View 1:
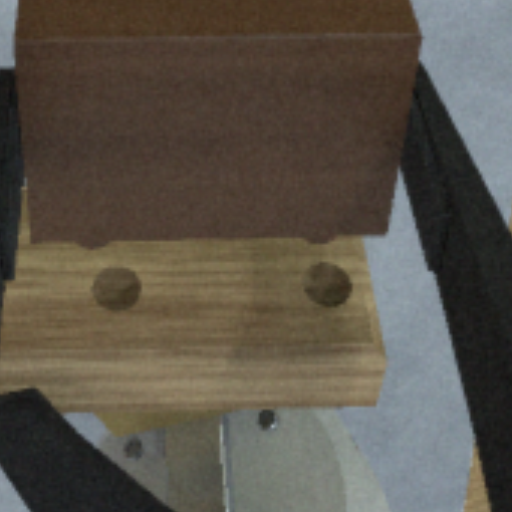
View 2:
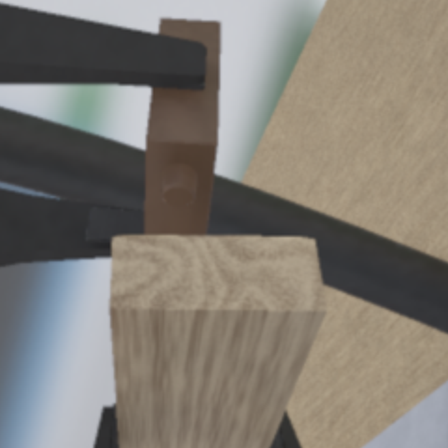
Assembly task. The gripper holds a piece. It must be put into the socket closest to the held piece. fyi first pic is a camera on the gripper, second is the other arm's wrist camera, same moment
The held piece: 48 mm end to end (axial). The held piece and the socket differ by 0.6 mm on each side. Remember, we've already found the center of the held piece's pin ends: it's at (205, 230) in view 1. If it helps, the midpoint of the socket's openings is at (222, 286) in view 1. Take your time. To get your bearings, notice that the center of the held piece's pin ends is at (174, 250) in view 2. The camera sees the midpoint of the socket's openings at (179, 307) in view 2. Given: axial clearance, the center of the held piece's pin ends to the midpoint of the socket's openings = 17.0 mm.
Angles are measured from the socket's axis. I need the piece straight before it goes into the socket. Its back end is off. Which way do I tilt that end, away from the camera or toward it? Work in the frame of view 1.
Toward the camera.
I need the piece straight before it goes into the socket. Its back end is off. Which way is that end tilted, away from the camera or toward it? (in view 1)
Away from the camera.
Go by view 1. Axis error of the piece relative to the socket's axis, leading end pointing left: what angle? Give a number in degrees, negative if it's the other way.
-1
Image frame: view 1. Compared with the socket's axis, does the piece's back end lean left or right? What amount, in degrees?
1° left
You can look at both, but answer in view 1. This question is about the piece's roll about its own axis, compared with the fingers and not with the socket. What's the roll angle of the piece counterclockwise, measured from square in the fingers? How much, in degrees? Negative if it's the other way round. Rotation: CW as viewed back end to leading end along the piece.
0
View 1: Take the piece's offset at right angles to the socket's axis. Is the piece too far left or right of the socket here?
left
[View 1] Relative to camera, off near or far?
Near
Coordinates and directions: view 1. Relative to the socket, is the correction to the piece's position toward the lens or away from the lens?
Away from the lens
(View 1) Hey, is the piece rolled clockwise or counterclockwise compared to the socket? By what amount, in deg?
0°
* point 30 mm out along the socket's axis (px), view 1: (231, 176)
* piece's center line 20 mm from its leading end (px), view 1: (209, 142)
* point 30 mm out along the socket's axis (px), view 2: (176, 195)
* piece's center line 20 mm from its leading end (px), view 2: (179, 183)
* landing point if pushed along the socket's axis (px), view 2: (175, 316)
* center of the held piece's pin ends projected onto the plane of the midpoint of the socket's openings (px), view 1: (201, 290)
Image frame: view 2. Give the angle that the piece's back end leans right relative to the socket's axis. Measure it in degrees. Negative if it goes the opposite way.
4
